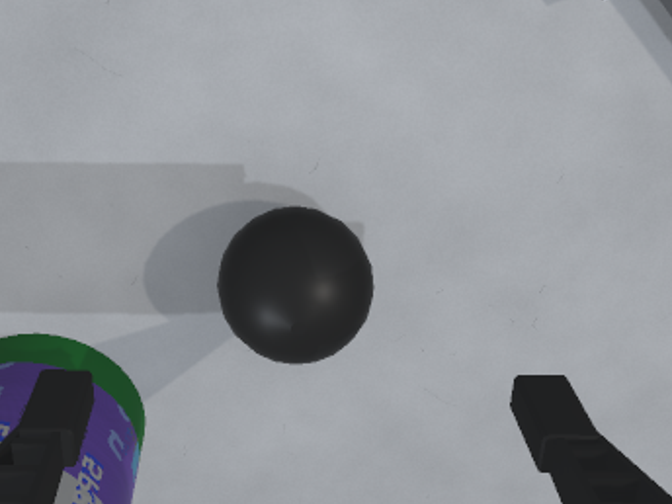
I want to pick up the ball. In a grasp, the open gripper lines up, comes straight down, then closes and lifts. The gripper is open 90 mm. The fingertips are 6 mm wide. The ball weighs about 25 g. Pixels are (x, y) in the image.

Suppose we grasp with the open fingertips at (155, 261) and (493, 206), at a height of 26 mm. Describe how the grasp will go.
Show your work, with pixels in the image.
Way in: clear.
The fingers overlap it by 12 mm from their tips.
They only catch its edge, so the first finger pushes it aside.
Answer: A finger catches its edge, and pushes it aside.
